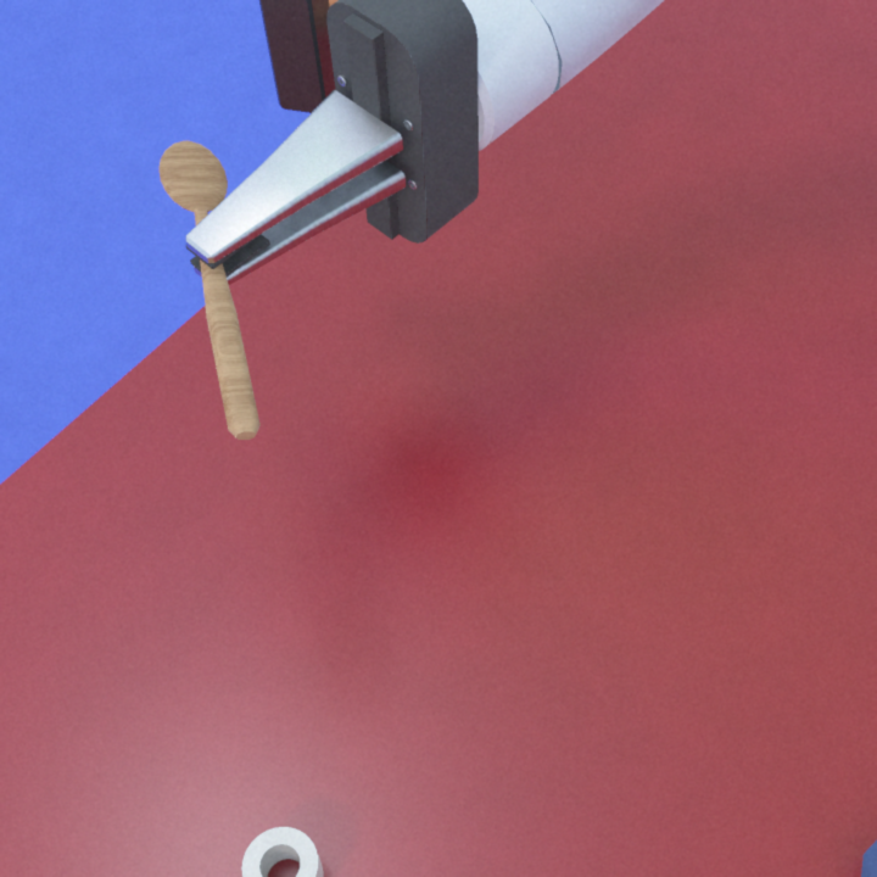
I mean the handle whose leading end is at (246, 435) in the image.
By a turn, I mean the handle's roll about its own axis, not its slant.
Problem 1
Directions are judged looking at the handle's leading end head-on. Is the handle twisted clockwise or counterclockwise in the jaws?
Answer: clockwise

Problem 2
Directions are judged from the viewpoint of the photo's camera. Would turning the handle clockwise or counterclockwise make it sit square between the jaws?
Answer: counterclockwise

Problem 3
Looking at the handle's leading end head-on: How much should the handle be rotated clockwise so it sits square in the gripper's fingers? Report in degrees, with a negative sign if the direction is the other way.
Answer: -17
